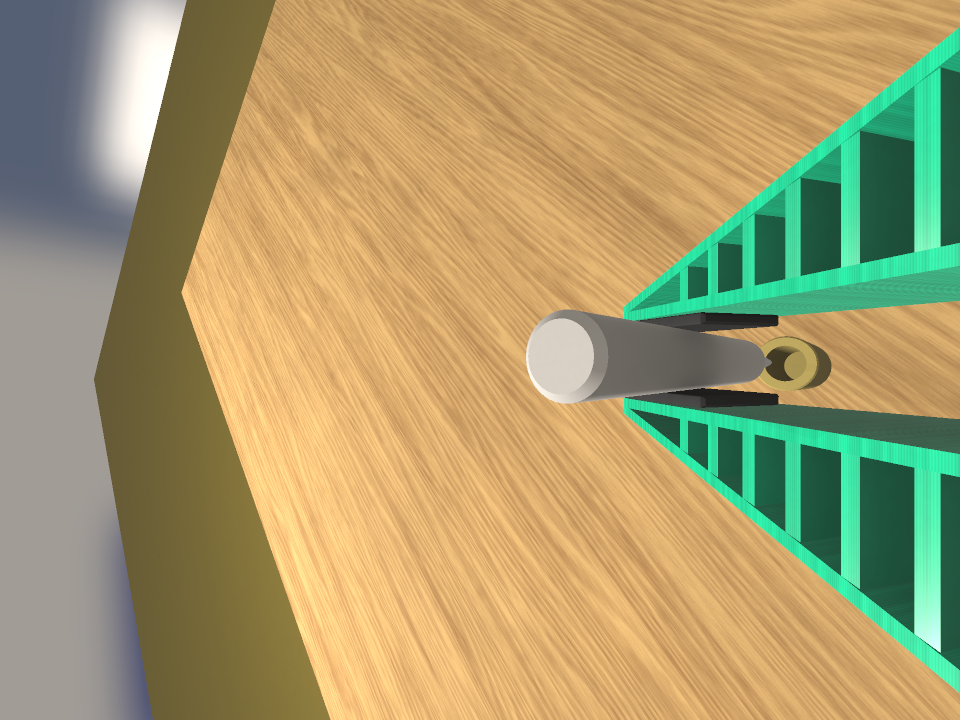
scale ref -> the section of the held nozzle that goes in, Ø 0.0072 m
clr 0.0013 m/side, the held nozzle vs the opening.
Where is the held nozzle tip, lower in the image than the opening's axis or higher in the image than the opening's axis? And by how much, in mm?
0 mm

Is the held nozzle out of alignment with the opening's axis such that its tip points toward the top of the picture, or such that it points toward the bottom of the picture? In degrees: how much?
Up, 1 degree

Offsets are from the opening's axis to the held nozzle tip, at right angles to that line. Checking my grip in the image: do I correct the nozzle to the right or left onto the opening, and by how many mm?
Right, 4 mm

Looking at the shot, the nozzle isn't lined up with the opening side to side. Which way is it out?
Left

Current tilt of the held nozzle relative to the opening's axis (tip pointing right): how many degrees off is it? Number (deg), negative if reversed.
0
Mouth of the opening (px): (785, 363)
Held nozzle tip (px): (768, 362)
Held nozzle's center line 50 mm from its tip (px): (718, 361)
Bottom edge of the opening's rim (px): (785, 381)
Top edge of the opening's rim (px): (784, 345)
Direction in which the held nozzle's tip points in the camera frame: [0.66, 0.01, 0.75]
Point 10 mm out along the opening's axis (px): (778, 362)

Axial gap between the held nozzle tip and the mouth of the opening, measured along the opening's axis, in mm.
Hard to tell when looking along the axis: about 0 to 4 mm. A side view would settle it.
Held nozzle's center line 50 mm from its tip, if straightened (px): (718, 355)
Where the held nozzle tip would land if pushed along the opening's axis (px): (769, 362)
